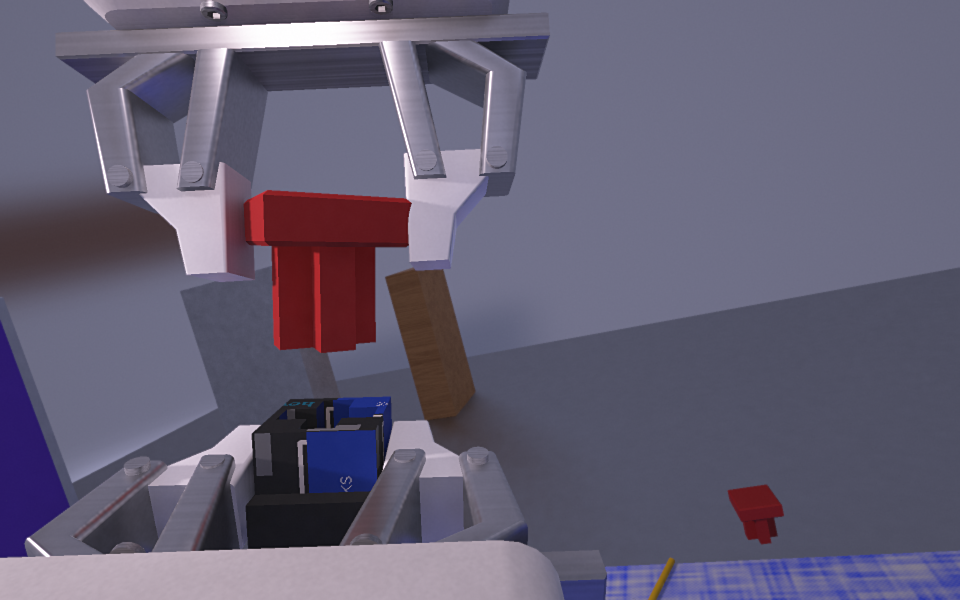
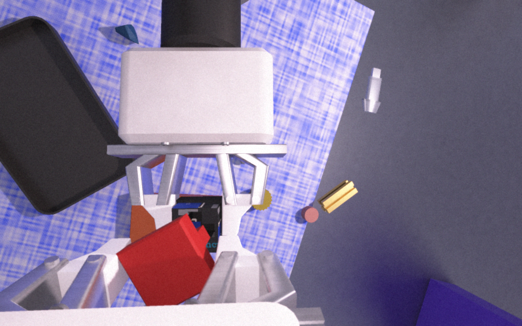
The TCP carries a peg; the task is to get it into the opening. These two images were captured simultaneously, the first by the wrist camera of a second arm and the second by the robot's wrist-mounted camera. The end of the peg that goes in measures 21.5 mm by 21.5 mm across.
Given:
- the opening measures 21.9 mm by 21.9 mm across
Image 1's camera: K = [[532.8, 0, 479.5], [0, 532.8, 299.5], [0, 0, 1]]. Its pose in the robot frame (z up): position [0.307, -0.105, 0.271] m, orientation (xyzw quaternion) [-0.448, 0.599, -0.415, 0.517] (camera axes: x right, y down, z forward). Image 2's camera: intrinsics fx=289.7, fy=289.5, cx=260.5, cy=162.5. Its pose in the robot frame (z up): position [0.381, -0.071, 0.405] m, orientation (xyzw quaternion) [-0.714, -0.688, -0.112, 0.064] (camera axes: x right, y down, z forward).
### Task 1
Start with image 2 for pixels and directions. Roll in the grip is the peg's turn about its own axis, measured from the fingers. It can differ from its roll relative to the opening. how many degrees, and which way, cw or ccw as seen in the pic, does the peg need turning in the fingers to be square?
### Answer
28° cw

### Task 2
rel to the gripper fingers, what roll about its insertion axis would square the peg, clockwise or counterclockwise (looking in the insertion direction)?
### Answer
clockwise

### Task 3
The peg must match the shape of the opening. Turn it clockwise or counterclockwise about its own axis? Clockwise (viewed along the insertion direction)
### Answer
Clockwise

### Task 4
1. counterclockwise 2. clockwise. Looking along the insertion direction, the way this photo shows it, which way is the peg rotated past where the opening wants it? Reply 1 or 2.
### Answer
1

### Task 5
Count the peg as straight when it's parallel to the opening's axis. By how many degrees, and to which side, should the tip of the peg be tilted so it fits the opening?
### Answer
2° to the left

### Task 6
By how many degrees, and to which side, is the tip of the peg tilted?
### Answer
2° to the right
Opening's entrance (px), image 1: (328, 413)
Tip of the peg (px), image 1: (325, 343)
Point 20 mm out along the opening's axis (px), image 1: (324, 328)
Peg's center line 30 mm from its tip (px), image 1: (323, 212)
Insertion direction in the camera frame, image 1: [0.02, 1.00, 0.10]
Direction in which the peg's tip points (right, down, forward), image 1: [-0.01, 0.99, 0.10]
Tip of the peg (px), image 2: (188, 241)
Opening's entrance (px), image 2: (195, 230)
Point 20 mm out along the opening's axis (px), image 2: (186, 243)
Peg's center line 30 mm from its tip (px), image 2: (168, 266)
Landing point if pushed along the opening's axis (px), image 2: (195, 230)
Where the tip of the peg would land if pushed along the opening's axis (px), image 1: (328, 413)

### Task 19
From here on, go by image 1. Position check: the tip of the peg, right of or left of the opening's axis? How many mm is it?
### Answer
0 mm

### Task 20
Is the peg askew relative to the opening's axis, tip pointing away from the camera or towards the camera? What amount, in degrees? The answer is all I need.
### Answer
Away, 1 degree
